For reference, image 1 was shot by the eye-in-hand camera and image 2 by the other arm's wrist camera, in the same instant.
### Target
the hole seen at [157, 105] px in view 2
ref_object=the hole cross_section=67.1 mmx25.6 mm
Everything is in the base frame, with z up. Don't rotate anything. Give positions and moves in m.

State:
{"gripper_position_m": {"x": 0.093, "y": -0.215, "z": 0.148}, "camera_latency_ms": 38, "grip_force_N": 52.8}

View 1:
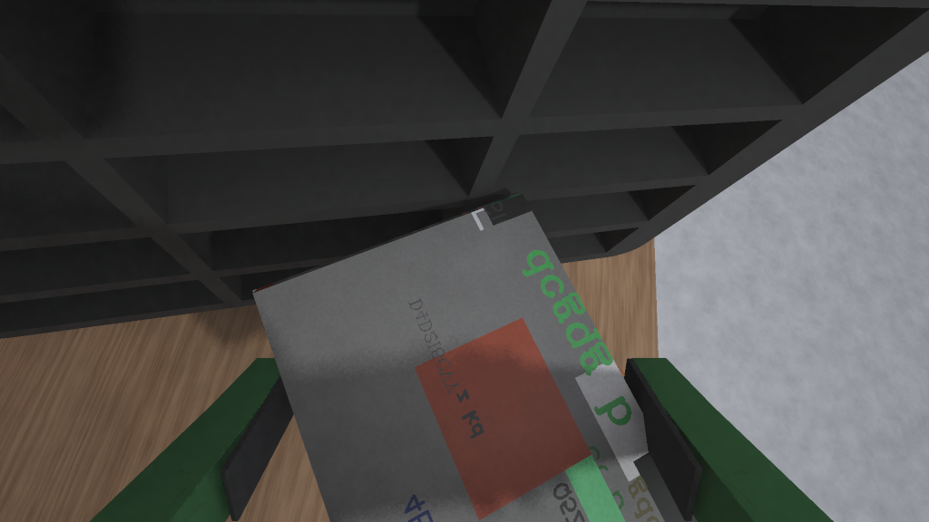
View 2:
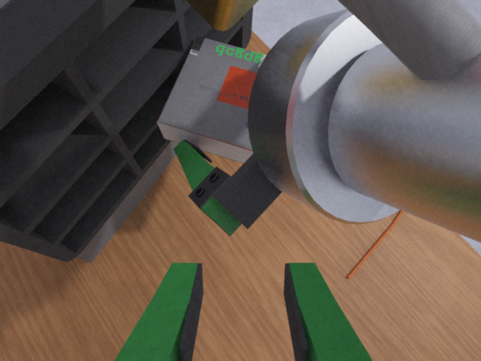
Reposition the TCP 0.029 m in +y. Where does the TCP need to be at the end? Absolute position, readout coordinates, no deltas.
{"x": 0.093, "y": -0.186, "z": 0.148}
